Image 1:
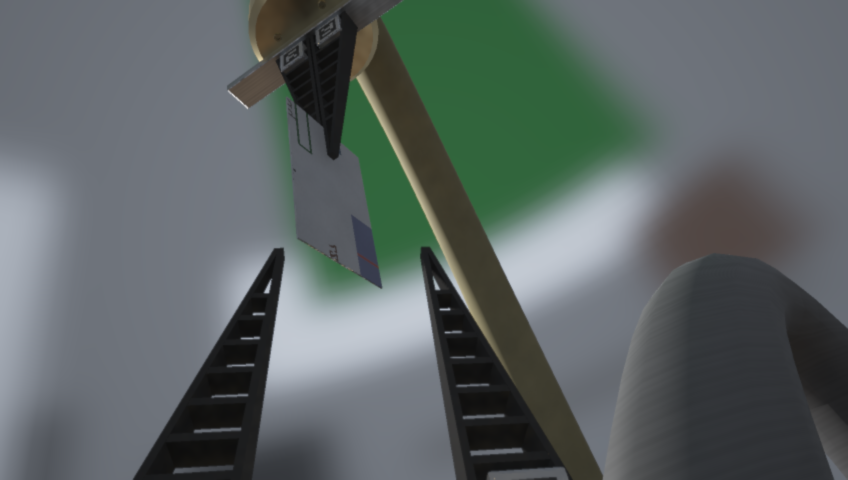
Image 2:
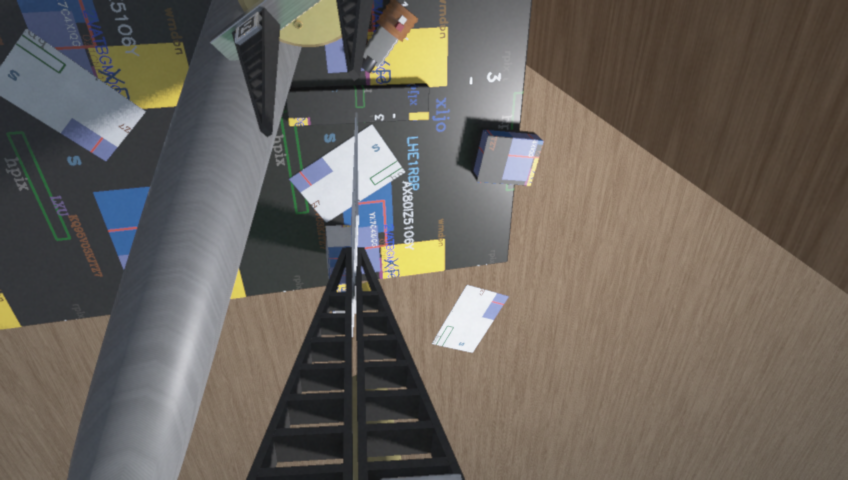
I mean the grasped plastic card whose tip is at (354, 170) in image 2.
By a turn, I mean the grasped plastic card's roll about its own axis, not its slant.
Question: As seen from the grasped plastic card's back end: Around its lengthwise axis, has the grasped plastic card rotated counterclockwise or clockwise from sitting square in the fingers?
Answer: Clockwise
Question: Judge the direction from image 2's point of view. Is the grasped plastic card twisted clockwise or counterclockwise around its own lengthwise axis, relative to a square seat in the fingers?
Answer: Clockwise
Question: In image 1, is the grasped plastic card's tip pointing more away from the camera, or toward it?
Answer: Toward
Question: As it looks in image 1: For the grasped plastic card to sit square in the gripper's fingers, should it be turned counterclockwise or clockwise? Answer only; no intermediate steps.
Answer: Clockwise
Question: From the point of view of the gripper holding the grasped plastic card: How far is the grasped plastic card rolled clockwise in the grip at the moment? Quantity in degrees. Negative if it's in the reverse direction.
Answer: 3
